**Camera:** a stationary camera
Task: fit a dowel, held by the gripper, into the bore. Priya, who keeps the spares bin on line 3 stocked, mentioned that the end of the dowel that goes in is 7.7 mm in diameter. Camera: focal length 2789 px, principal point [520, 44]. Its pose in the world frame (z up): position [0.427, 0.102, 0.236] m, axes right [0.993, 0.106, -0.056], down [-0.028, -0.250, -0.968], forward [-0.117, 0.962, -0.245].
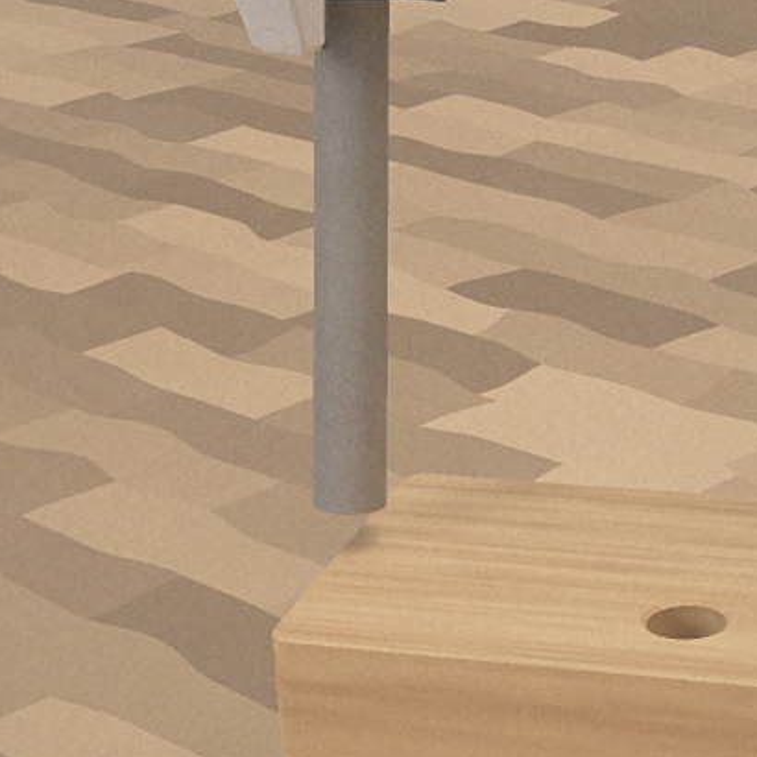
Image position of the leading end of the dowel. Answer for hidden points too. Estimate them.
[349, 503]
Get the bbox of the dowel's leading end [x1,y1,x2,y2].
[313, 493, 386, 514]
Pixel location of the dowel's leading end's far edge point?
[351, 493]
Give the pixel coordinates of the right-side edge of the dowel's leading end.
[386, 504]
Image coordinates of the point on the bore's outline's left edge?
[646, 621]
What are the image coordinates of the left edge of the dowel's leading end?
[313, 503]
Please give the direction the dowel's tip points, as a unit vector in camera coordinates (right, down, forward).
[-0.01, 0.99, 0.13]
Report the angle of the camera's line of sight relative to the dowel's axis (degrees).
73
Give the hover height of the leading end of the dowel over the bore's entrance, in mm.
4
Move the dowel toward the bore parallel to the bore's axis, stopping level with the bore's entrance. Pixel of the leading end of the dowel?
[352, 542]
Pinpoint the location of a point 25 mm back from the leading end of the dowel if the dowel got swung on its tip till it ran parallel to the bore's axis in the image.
[332, 277]
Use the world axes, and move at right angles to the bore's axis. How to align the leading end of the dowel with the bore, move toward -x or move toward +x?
+x
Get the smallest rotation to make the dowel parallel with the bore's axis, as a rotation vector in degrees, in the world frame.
[7, -3, 0]
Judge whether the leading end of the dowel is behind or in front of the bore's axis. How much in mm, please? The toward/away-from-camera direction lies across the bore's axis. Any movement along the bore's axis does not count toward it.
23 mm behind
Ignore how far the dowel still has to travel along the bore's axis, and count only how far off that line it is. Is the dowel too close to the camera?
No.
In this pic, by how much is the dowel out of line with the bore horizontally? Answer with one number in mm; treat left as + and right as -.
+33 mm
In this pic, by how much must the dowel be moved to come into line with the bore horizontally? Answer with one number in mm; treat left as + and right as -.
-33 mm
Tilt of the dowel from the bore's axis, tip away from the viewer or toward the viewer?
Toward
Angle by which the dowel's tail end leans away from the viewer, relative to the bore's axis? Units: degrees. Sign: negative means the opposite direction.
7
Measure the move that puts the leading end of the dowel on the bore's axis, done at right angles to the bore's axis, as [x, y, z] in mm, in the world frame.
[35.9, -18.3, 0.0]
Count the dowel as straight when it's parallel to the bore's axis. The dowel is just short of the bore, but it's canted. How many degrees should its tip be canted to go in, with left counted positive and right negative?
-4°
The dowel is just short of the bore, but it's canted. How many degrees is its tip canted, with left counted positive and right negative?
+4°
